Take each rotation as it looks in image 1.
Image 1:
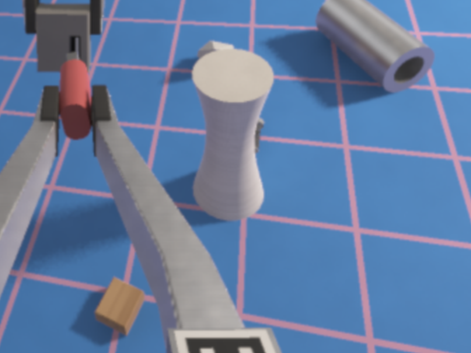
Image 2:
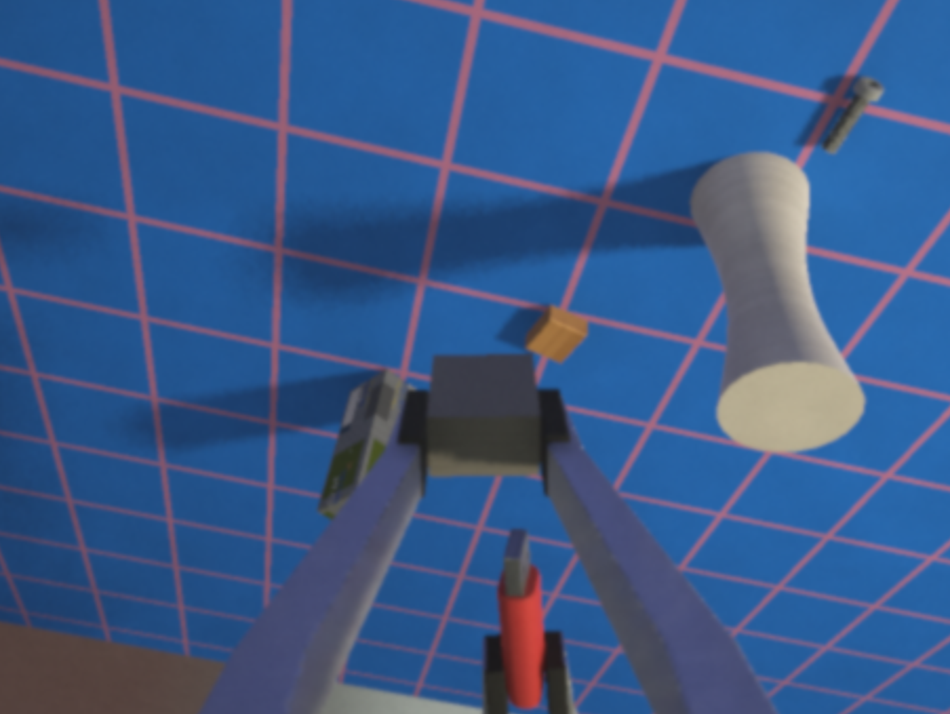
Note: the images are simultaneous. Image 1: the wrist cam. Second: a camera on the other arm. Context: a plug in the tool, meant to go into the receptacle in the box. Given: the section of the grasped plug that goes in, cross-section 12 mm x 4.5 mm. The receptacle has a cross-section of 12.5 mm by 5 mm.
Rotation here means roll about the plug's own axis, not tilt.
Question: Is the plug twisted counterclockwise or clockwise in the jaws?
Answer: counterclockwise
